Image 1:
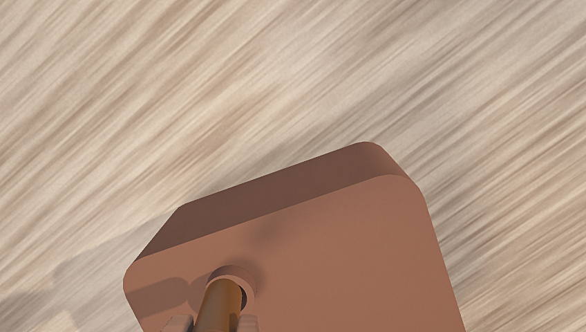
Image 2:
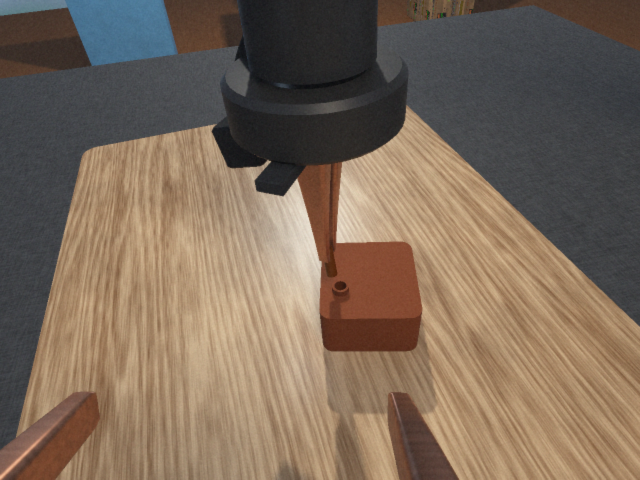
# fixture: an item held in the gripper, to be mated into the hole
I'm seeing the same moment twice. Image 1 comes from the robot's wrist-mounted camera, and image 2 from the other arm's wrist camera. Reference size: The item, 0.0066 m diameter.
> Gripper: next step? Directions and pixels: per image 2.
Swing the item's tail end 6° right and 9° toward the camera, pivoting on its tip. Move the item 0.5 cm right and 0.3 cm toward the camera. Then guide it straight in.
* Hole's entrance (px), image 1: [228, 298]
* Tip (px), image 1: [223, 296]
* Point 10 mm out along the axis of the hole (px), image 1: [219, 329]
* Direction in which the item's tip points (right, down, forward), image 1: [-0.08, -0.09, 0.99]
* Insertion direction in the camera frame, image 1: [0.02, -0.24, 0.97]
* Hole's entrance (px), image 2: [340, 285]
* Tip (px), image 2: [332, 274]
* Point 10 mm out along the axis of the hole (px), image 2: [339, 274]
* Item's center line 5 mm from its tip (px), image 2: [330, 267]
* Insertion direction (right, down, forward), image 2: [0.06, 0.74, 0.67]
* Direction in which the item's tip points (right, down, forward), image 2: [0.17, 0.82, 0.55]
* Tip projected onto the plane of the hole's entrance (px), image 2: [332, 282]
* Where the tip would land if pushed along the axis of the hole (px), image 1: [230, 274]
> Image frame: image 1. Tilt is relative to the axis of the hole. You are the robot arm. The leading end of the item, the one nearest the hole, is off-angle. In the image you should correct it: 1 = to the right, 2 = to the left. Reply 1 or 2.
1
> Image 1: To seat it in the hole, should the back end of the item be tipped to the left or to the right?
left
